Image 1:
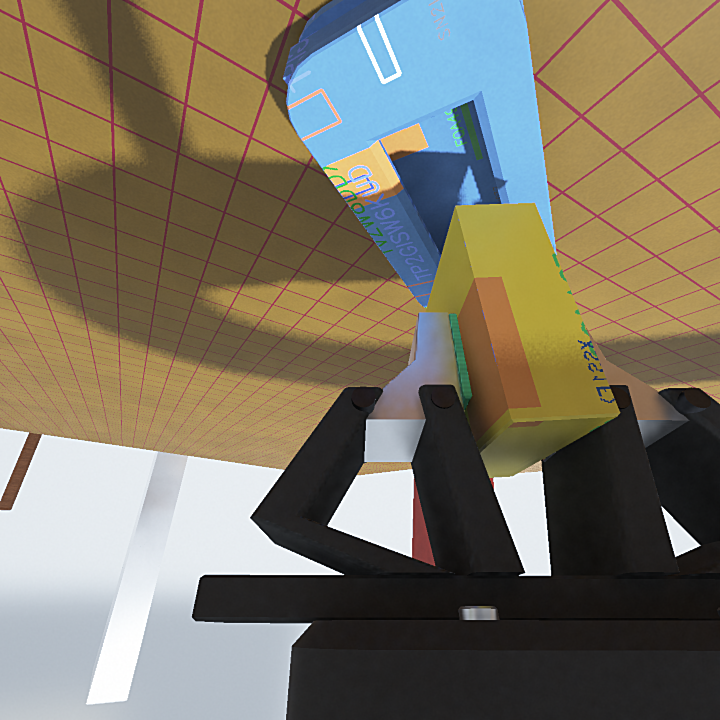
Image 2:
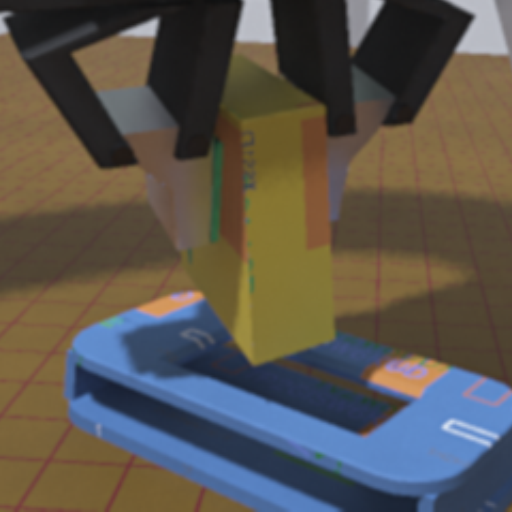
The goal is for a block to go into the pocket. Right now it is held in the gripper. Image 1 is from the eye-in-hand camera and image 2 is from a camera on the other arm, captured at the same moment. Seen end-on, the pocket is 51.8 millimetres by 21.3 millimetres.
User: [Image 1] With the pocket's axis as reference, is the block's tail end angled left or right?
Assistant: Right
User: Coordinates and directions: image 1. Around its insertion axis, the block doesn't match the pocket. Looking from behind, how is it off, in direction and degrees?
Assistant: Clockwise by 29.2°
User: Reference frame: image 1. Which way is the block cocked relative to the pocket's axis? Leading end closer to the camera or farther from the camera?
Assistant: Farther
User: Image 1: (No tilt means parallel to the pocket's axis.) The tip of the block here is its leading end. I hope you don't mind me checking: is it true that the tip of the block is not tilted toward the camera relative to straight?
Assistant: Yes
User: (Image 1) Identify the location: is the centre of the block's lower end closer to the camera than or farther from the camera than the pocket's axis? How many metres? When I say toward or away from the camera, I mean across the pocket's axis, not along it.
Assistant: 0.0125 m farther
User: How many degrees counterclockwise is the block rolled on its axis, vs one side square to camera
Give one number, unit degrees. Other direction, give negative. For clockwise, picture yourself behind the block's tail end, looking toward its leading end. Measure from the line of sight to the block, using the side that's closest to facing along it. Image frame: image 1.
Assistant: -23.0
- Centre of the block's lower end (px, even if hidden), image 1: (467, 274)
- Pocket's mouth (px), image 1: (456, 209)
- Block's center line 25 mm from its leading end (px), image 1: (486, 352)
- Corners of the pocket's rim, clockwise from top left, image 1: (377, 144), (473, 104), (515, 256), (446, 272)
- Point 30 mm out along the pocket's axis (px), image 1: (459, 307)
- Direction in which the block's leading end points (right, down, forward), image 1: [-0.06, -0.88, 0.48]
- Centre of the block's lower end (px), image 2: (252, 301)
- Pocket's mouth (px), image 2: (291, 374)
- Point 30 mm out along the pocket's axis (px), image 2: (298, 234)
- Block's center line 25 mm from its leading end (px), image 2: (246, 195)
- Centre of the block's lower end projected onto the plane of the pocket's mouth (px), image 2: (249, 356)
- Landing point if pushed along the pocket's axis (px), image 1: (465, 239)
